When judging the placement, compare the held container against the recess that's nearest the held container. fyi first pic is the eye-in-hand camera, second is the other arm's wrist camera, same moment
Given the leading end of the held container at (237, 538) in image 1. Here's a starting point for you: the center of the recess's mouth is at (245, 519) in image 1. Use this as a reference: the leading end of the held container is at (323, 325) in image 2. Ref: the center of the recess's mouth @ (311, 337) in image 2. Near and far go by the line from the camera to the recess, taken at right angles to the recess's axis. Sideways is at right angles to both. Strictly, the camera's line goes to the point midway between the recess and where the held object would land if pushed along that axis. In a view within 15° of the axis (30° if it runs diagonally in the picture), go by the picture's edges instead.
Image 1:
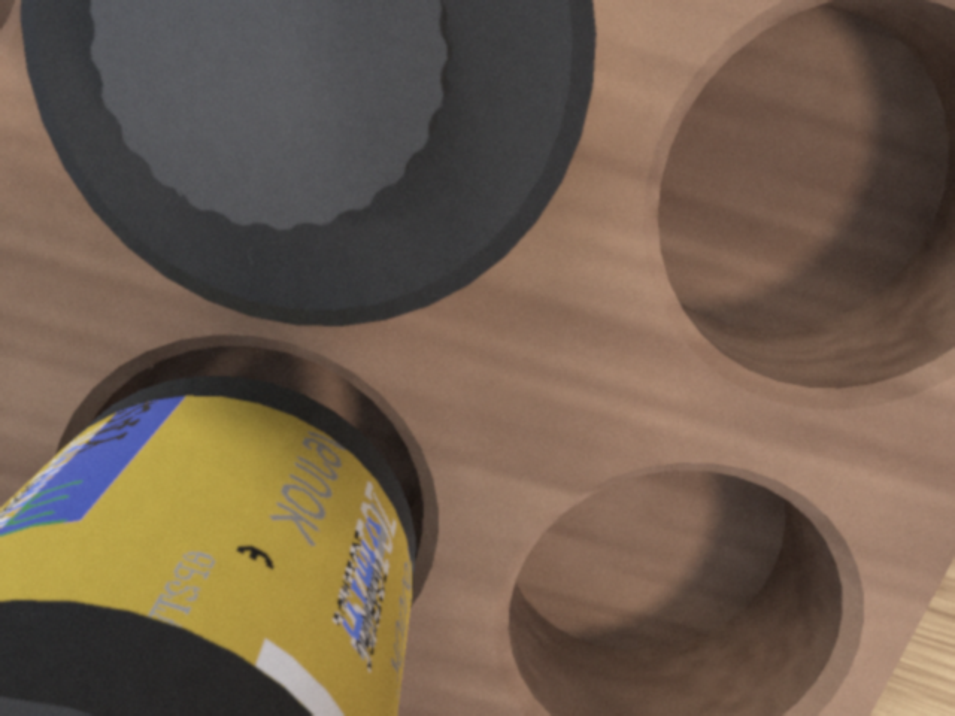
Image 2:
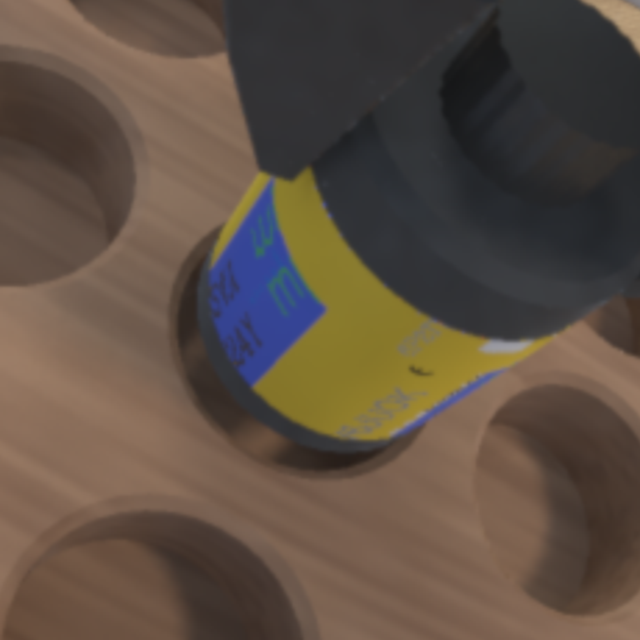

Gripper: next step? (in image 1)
It's lined up and straight, so slide it straight in.
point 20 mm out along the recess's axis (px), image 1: (198, 613)
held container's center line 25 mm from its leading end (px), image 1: (169, 675)
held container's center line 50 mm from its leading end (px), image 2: (493, 154)
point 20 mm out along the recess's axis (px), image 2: (364, 283)
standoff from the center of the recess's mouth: 4.8 mm
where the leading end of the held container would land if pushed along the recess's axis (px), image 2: (312, 337)
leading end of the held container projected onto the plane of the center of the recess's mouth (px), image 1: (246, 519)
